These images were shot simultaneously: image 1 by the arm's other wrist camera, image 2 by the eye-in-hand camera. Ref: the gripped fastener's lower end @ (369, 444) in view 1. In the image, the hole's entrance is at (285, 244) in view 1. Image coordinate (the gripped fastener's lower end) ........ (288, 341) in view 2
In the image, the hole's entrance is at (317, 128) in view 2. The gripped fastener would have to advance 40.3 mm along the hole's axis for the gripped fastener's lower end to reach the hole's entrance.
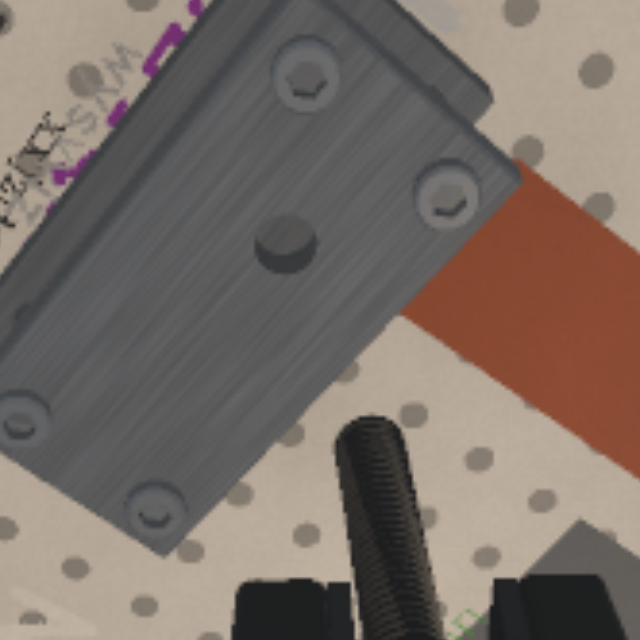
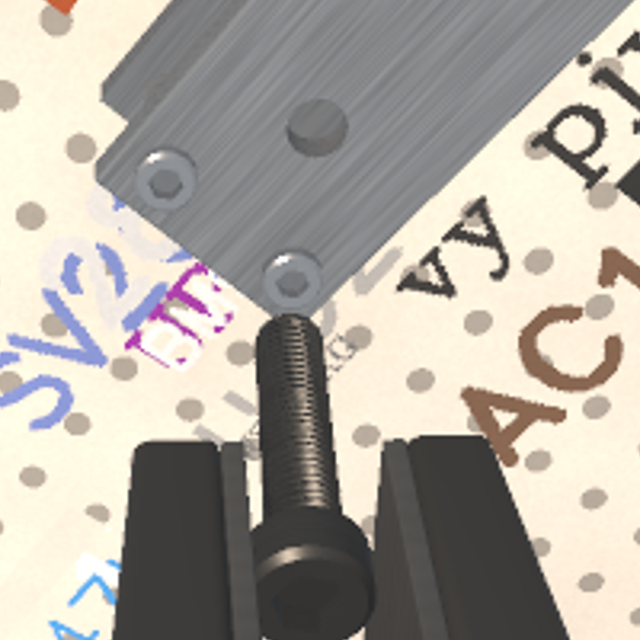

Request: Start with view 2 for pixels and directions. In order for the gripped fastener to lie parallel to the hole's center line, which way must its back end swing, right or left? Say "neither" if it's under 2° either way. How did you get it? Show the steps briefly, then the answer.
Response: Leading end at (288, 341)
30 mm back along its center line: (305, 553)
If it were straight, that would be at (313, 559)
The difference has a component of 6.6 px left
At about 14.0 px/mm, that's 6.6 / 14.0 = 0.5 mm
Its back end leans asin(0.5 / 30) = 1° that way, so its leading end points right
So: neither

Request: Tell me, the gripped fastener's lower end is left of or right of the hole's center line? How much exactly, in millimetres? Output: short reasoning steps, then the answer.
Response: Leading end at (288, 341), hole at (317, 128)
Gap along the axis ≈ 40.3 mm
Pushed straight in, it lands at (266, 142)
Its miss has a component of 52.3 px left
Scale that way ≈ 9.6 px/mm
Offset = 52.3 / 9.6 = 5.4 mm
So: left, 5.4 mm

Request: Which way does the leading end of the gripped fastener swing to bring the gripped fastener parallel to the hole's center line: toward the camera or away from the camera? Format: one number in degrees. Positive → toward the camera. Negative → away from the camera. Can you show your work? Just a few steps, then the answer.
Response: Leading end at (288, 341)
30 mm back along its center line: (305, 553)
If it were straight, that would be at (313, 559)
The difference has a component of 7.1 px toward the camera
At about 10.87 px/mm, that's 7.1 / 10.87 = 0.7 mm
Its back end leans asin(0.7 / 30) = 1° that way, so its leading end points away from the camera
So: 1
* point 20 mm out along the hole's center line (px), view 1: (294, 341)
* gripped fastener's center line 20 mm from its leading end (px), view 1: (396, 594)
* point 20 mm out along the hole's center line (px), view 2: (332, 216)
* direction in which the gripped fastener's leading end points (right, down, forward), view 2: [0.02, -0.64, 0.77]
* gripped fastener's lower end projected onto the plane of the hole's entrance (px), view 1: (337, 229)
